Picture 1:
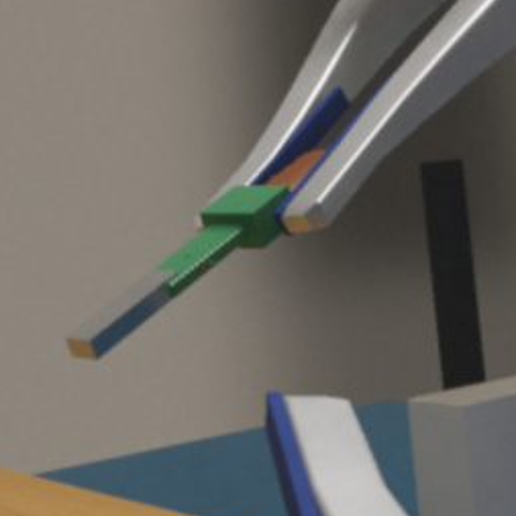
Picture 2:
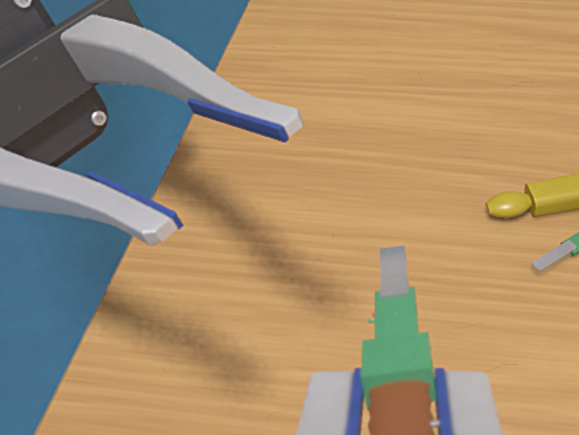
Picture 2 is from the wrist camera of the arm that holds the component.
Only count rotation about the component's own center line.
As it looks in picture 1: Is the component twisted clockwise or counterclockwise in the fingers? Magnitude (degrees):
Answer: Clockwise, 8°
